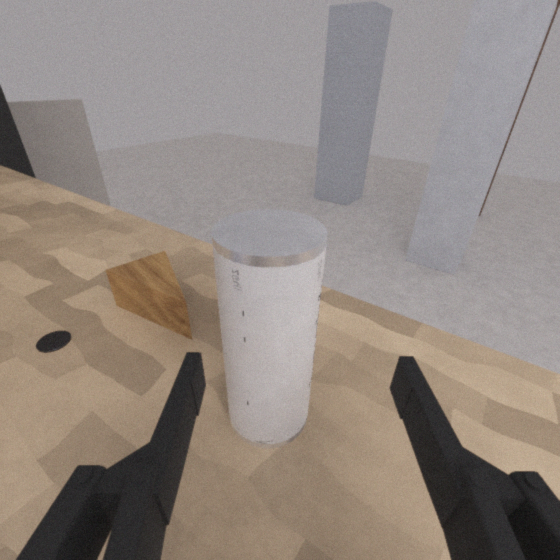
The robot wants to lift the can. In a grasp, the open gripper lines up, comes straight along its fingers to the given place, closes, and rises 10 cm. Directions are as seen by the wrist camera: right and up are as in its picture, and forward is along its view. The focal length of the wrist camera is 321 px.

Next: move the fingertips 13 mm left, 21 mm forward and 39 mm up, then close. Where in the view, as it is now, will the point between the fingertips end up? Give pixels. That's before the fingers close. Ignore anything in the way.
(270, 275)

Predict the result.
It's held firmly, and lifts cleanly.
